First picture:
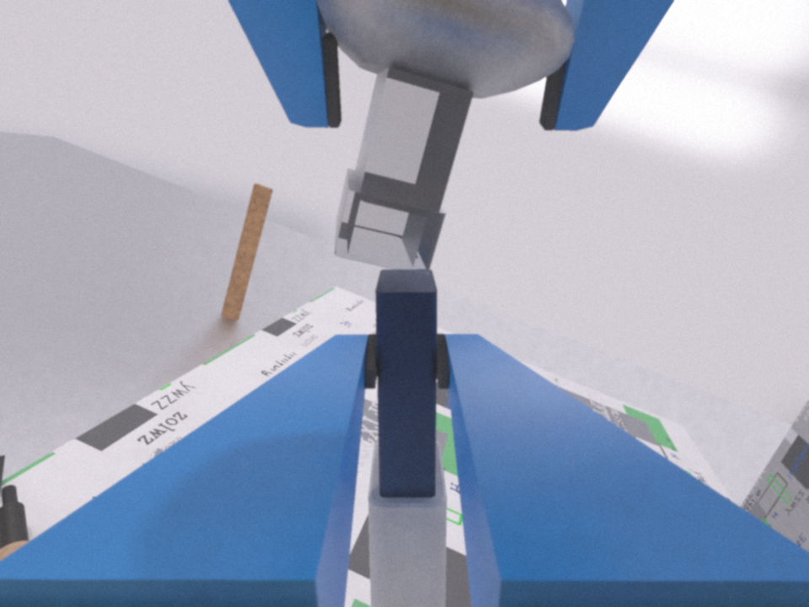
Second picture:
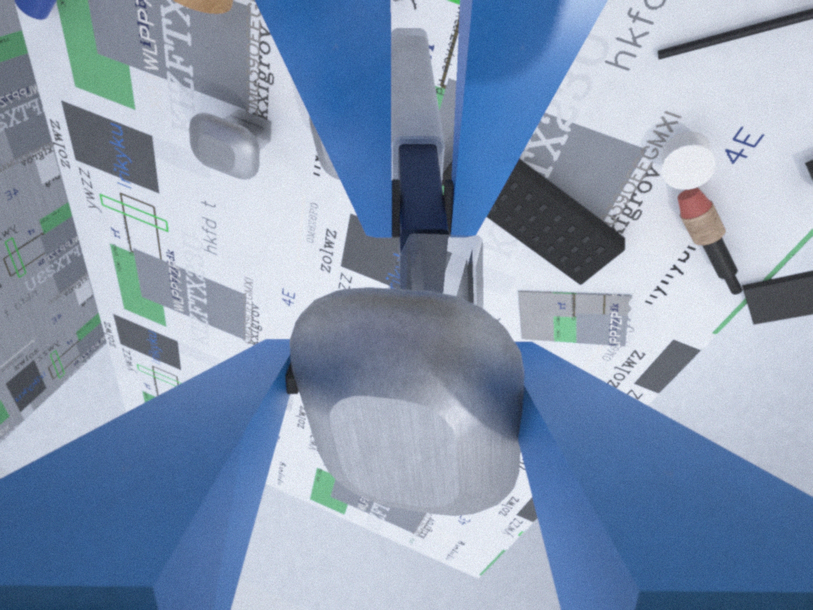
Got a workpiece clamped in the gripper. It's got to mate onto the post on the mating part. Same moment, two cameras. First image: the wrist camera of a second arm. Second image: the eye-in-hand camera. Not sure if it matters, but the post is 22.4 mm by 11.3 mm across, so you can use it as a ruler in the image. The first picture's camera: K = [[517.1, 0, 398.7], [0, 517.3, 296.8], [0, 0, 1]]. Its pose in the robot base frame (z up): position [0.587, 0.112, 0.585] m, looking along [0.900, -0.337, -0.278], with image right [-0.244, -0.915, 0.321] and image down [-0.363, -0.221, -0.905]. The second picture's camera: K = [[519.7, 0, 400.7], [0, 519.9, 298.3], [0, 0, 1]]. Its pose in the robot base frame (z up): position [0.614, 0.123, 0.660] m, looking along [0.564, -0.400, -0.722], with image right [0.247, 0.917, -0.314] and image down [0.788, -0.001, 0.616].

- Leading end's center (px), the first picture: (377, 245)
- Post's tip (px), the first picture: (406, 279)
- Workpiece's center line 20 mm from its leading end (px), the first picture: (402, 143)
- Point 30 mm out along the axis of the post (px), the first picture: (405, 121)
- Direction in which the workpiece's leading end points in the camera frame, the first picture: [-0.25, 0.91, 0.33]
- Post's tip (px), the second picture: (423, 265)
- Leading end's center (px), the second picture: (448, 285)
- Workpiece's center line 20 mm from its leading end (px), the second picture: (431, 339)
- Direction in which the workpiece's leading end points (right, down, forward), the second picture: [0.24, -0.59, 0.77]
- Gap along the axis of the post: 7 mm
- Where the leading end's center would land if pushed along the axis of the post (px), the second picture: (445, 266)
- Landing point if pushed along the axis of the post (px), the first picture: (377, 279)
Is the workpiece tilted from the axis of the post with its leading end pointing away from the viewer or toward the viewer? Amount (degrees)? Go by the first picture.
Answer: 6° away
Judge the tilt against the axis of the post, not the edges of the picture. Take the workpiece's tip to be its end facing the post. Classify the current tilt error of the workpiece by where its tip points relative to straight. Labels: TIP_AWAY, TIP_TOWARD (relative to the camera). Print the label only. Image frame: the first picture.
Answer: TIP_AWAY
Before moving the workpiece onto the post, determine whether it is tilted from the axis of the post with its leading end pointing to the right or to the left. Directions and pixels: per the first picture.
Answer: Left
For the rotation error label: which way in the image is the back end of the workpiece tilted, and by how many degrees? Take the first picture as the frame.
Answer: Right, 15°
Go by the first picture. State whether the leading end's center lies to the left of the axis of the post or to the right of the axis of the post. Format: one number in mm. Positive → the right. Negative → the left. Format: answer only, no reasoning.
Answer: -6
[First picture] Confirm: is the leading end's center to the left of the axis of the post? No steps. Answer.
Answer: Yes
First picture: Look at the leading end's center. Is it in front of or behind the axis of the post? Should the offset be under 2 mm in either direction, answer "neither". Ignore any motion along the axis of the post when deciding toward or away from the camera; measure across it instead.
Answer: neither
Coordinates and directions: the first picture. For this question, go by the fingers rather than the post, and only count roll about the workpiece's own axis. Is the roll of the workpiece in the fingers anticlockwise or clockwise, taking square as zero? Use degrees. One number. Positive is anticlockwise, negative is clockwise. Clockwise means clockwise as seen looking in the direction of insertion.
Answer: 7
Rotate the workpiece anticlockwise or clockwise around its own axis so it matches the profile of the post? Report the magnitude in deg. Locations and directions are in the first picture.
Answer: 7° clockwise
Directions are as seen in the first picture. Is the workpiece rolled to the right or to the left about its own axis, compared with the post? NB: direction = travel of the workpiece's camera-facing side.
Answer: Right
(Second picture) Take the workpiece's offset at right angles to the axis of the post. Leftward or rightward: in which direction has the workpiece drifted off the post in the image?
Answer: Rightward
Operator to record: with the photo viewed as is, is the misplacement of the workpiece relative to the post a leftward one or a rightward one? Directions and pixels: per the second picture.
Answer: Rightward
